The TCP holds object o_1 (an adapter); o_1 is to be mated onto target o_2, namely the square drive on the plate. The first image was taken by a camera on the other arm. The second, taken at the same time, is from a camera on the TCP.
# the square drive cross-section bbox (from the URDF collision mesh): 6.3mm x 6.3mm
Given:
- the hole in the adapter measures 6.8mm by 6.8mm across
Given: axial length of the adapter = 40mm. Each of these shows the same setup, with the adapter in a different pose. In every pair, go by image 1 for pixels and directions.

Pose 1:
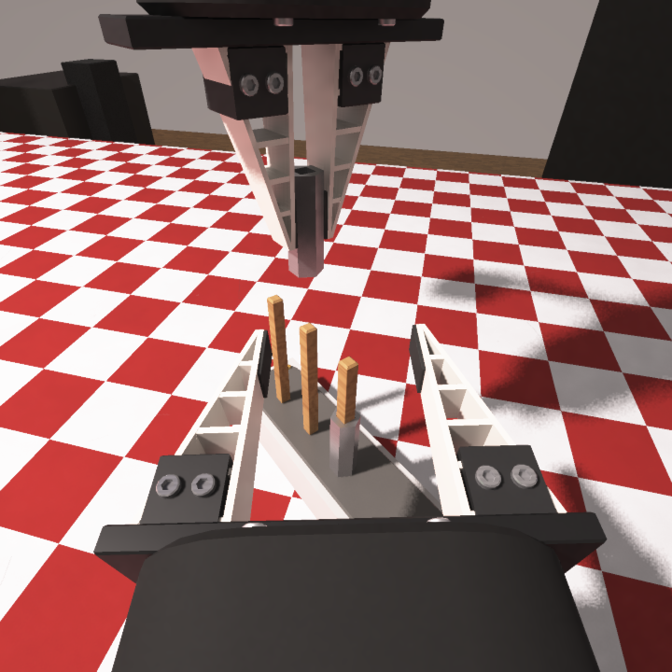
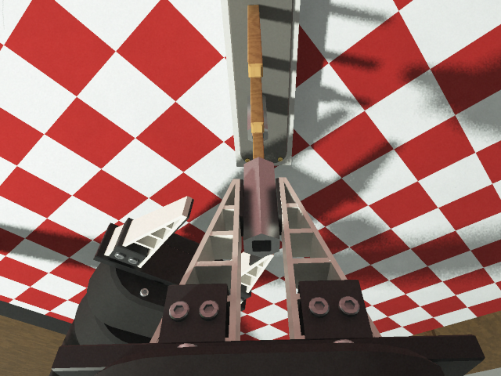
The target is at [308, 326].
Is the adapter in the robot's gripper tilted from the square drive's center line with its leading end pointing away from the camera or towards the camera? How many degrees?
0 degrees
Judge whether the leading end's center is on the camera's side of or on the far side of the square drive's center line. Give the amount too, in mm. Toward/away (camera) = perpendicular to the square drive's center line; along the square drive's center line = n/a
0 mm
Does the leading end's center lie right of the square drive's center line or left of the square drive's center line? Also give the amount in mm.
0 mm
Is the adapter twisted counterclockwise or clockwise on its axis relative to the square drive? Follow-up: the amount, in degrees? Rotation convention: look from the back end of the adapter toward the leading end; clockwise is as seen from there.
0 degrees
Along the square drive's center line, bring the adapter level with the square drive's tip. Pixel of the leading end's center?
[308, 326]

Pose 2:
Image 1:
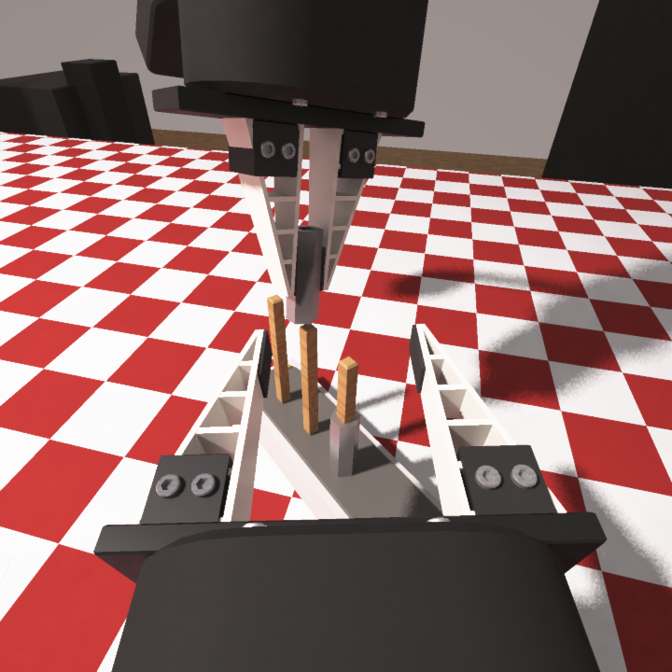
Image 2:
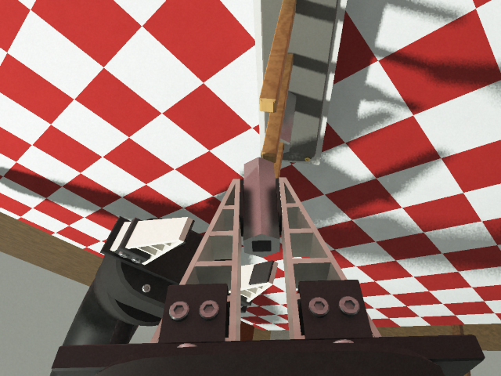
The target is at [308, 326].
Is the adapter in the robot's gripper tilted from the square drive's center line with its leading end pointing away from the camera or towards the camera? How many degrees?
towards, 14 degrees
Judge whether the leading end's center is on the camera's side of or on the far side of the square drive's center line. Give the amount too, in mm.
camera's side, 2 mm
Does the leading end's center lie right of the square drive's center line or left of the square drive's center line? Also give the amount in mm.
left, 3 mm
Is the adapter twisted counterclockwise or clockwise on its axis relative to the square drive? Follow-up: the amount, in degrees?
0 degrees
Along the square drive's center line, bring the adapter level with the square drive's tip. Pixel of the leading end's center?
[302, 329]

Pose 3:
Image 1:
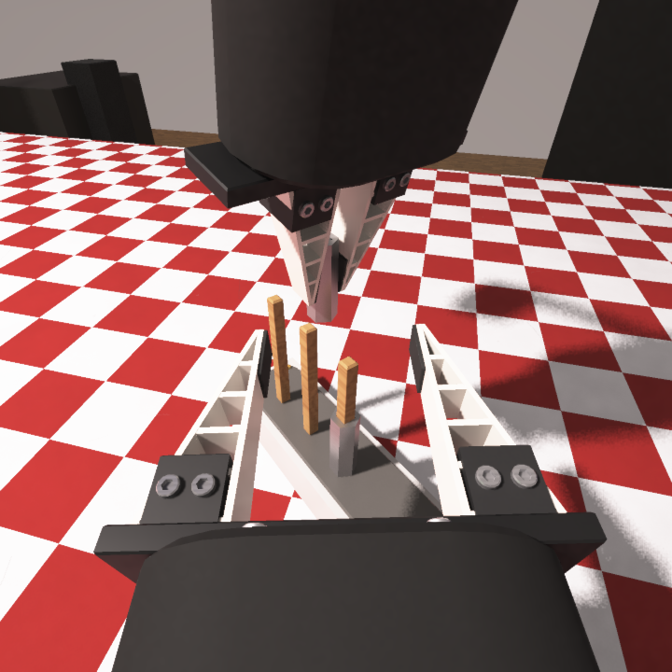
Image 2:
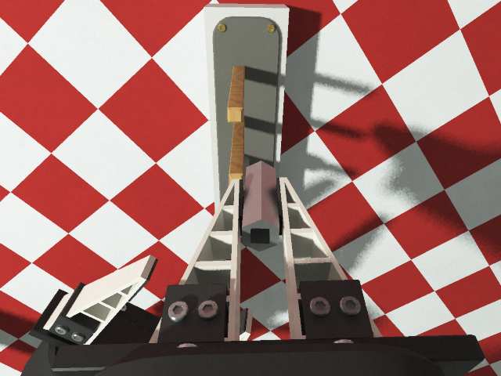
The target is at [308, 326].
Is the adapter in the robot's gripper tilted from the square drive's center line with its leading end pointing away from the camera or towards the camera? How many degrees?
away, 3 degrees
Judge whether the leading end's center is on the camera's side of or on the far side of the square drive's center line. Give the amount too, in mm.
far side, 9 mm
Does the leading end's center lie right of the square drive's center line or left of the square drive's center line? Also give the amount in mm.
right, 7 mm
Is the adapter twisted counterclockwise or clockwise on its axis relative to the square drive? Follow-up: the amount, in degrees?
clockwise, 2 degrees
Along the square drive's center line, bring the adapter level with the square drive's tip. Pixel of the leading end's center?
[322, 315]

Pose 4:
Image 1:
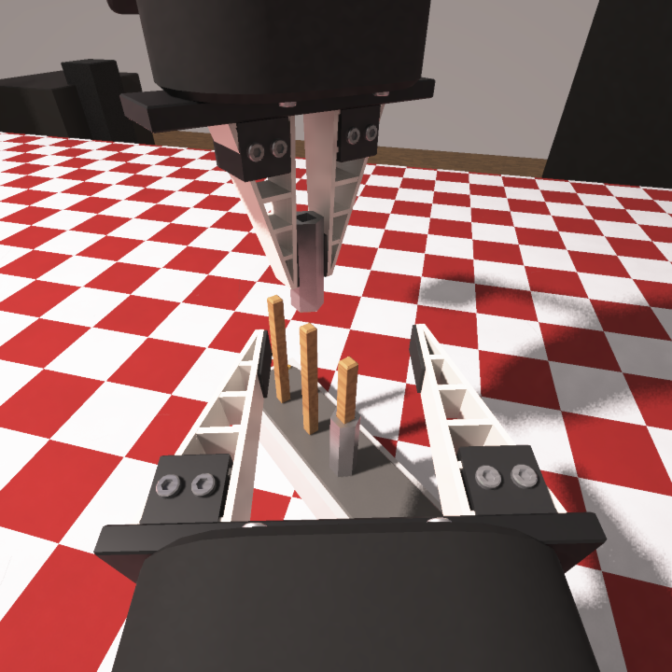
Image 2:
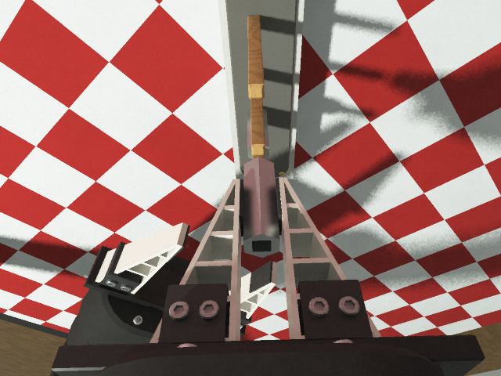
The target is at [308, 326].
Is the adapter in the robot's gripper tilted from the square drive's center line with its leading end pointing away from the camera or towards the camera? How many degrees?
0 degrees
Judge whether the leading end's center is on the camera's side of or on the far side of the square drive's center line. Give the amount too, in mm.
0 mm
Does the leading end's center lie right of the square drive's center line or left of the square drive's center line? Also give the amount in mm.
0 mm
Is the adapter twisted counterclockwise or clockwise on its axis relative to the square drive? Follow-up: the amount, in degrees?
0 degrees
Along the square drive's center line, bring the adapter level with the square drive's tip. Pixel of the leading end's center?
[308, 326]

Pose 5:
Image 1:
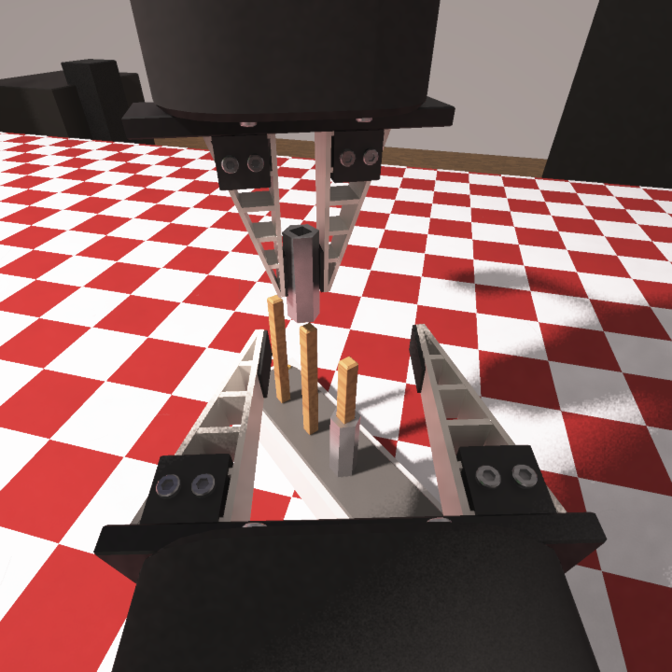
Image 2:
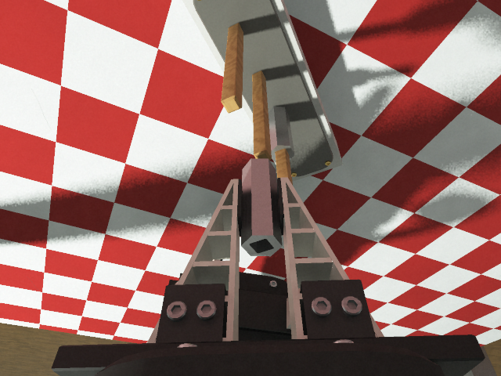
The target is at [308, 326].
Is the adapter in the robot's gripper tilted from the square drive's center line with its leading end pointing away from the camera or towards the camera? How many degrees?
0 degrees
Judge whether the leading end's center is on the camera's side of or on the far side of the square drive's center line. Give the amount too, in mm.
0 mm
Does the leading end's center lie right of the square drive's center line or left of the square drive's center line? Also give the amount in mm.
left, 2 mm
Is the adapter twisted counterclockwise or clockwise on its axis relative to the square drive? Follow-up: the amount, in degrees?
counterclockwise, 3 degrees
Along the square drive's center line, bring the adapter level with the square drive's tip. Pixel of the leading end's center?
[304, 327]

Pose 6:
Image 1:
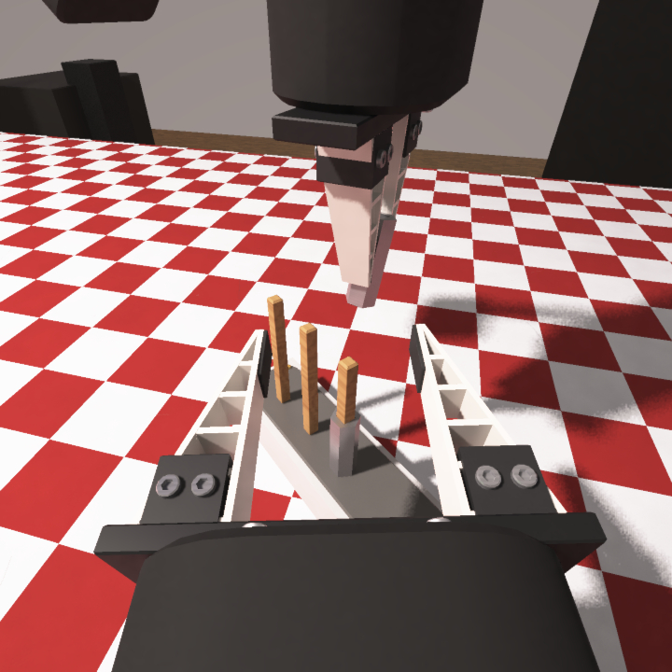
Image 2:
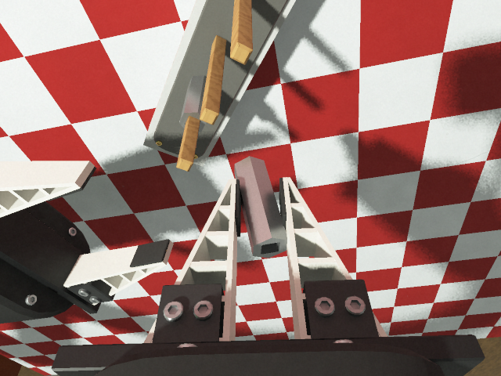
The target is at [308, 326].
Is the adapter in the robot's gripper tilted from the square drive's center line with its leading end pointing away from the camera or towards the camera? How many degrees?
towards, 8 degrees
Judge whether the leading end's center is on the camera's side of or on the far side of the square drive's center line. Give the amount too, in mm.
far side, 7 mm
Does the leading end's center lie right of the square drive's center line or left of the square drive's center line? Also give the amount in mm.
right, 24 mm
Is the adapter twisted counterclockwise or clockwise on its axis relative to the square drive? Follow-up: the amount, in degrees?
counterclockwise, 26 degrees
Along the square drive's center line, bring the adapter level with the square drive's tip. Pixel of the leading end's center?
[358, 318]
